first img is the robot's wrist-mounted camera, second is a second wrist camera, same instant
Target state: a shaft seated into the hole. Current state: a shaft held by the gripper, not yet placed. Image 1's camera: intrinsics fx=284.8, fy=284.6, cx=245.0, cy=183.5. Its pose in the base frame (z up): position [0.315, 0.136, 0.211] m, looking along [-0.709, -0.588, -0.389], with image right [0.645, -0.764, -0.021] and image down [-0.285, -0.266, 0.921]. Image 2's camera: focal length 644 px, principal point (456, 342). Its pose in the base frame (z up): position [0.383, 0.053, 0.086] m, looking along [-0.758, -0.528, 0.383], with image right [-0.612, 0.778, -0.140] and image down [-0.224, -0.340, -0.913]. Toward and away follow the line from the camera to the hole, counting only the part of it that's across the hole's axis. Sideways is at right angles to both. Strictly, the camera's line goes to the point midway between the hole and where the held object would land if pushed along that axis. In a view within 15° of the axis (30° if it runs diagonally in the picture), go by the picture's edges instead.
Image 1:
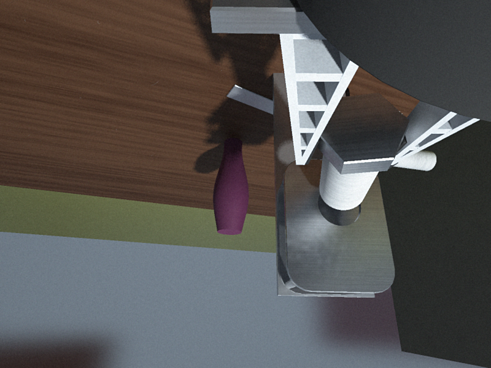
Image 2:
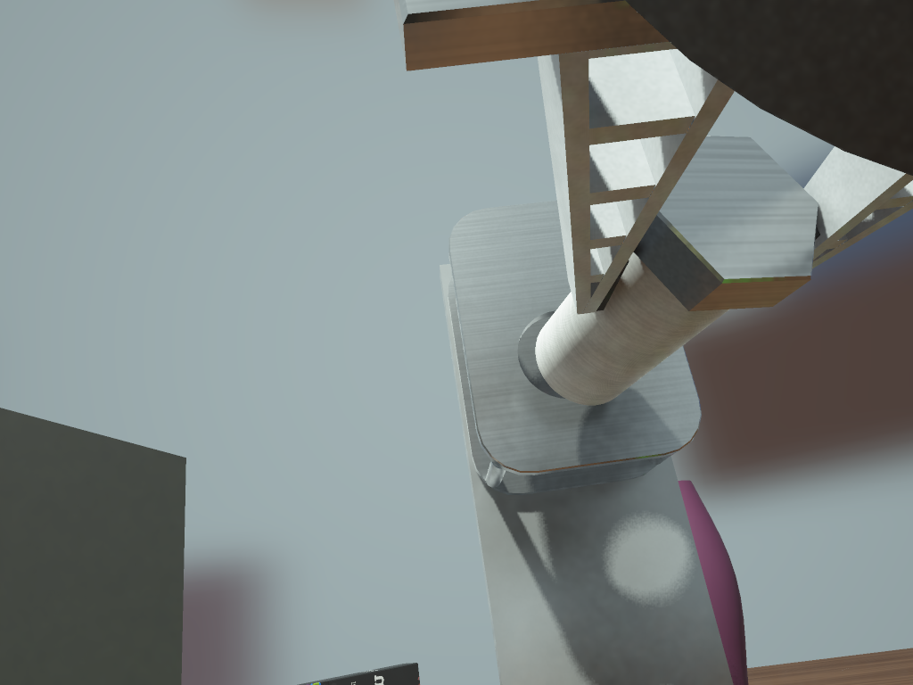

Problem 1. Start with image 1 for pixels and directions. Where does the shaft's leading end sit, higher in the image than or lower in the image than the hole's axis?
higher
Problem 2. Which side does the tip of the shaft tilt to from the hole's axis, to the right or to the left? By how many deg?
12° right
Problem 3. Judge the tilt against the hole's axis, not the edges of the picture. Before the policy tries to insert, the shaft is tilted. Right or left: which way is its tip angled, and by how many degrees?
Right, 12 degrees
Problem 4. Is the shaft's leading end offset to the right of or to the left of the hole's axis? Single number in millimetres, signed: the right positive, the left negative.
-1.4
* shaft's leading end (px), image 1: (342, 188)
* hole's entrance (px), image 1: (339, 204)
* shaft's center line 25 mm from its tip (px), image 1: (347, 172)
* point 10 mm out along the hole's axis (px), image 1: (344, 199)
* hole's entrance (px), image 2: (565, 353)
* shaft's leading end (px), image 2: (583, 357)
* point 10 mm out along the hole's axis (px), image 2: (571, 339)
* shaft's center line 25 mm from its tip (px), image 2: (624, 316)
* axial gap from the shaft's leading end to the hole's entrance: 11.8 mm
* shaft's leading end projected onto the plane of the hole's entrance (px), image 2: (574, 372)
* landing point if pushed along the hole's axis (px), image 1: (336, 195)
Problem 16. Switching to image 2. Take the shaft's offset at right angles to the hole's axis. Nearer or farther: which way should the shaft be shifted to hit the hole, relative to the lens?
Farther
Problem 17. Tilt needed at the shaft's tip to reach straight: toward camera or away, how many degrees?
Away, 8°
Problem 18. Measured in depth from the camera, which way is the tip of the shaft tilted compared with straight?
Toward the camera
